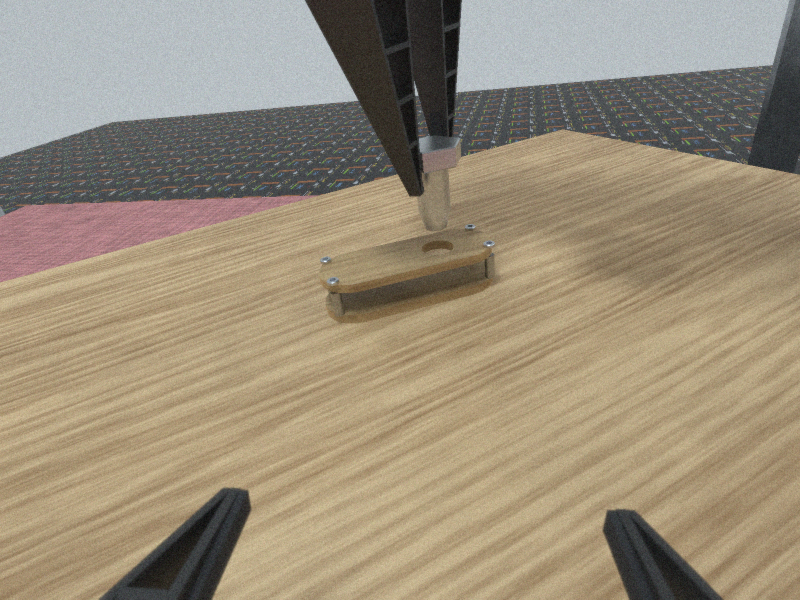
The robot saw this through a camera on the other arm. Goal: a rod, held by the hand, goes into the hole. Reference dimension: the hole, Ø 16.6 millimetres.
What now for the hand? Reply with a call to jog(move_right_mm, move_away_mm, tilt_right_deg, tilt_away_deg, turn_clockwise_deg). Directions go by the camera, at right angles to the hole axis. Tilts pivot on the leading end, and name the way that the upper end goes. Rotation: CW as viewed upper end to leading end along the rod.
jog(0.0, 0.0, 0, 0, 0)
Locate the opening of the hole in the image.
(437, 247)
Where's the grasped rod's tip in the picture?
(435, 226)
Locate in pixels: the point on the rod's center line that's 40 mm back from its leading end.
(429, 146)
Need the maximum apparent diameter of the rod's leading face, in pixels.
22 px
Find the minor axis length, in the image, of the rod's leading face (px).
9 px
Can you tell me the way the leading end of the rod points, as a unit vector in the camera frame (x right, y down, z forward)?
[0.11, 0.85, 0.51]
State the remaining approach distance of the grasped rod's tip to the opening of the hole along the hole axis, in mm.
11.6 mm
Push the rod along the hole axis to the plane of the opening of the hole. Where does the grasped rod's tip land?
(437, 247)
